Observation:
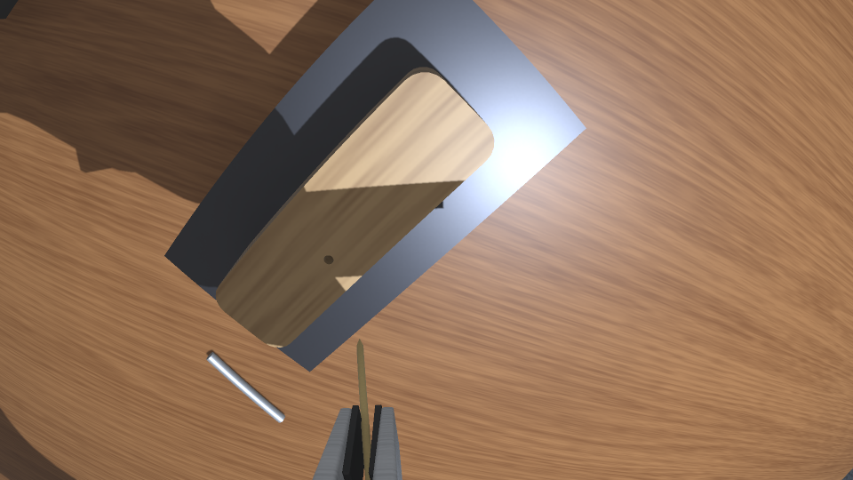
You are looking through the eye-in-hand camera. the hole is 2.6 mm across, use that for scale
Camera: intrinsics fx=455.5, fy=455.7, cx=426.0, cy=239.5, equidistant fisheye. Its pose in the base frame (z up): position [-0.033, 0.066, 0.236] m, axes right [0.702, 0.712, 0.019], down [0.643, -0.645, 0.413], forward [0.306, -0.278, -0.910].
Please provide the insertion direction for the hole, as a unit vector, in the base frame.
[0.00, 0.00, -1.00]

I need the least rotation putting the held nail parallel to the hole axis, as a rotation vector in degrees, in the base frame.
[2, -9, 0]

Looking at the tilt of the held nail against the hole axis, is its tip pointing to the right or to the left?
Left

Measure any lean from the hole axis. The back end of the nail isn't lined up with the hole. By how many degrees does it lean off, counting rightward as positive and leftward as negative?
+9°

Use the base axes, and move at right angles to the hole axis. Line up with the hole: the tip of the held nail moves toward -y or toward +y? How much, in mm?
+y, 13.2 mm

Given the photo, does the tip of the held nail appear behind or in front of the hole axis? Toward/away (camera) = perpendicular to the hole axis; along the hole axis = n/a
Behind

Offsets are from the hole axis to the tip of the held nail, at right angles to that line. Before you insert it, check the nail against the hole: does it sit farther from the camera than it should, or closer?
Farther

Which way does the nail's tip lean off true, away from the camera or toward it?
Toward

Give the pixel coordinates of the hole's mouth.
(328, 259)

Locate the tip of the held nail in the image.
(359, 339)

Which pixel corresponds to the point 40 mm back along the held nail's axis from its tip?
(367, 457)

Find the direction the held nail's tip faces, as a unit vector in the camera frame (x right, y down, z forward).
[-0.15, -0.49, 0.86]

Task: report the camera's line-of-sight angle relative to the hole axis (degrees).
29°

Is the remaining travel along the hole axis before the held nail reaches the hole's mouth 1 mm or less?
Yes

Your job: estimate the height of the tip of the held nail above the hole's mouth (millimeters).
0.2 mm

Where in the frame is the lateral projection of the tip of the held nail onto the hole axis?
(328, 260)

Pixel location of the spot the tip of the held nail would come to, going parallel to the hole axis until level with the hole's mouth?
(359, 338)

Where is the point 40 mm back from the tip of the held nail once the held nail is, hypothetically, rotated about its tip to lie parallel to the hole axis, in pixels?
(341, 448)
